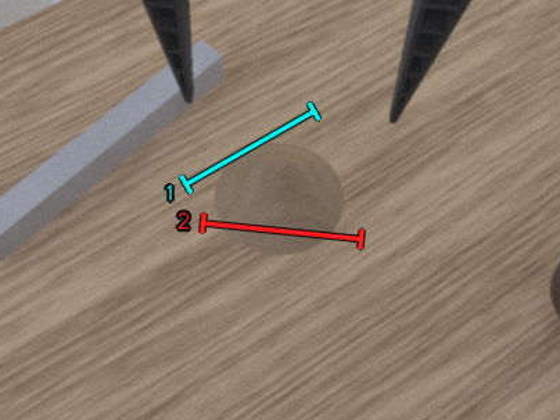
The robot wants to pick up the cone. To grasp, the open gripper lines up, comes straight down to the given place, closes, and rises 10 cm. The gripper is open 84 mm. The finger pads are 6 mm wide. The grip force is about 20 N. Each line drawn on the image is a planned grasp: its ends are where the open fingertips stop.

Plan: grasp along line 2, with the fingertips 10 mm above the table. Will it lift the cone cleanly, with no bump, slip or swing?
No.
